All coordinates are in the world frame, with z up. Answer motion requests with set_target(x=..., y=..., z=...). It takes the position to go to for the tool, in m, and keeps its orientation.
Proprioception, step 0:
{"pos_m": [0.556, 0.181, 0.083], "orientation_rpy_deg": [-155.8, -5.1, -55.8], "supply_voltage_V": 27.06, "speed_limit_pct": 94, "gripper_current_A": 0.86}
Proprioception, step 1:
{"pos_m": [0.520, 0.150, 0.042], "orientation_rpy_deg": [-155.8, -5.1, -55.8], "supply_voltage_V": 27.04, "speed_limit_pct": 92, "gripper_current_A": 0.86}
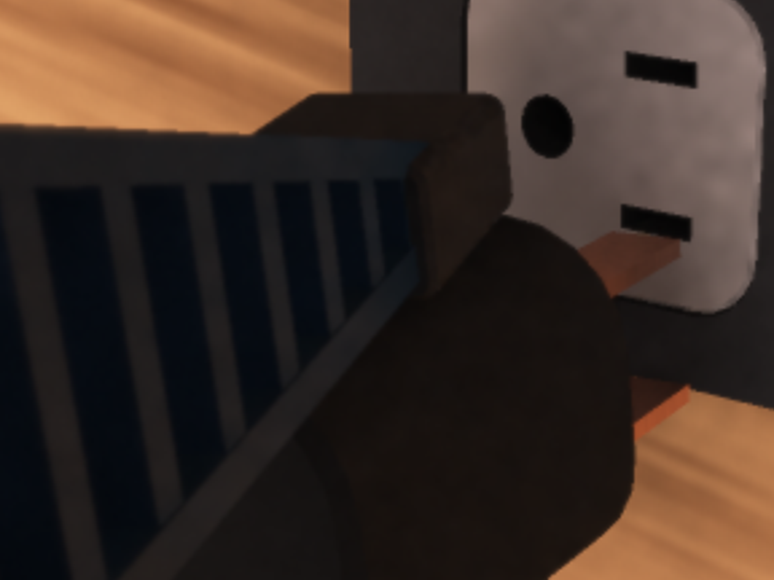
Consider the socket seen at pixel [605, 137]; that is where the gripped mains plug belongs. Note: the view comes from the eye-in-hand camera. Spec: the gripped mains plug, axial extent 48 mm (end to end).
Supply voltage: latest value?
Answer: 27.04 V
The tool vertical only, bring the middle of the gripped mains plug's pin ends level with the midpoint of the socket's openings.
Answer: set_target(x=0.520, y=0.150, z=0.041)
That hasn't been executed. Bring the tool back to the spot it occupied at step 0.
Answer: set_target(x=0.556, y=0.181, z=0.083)
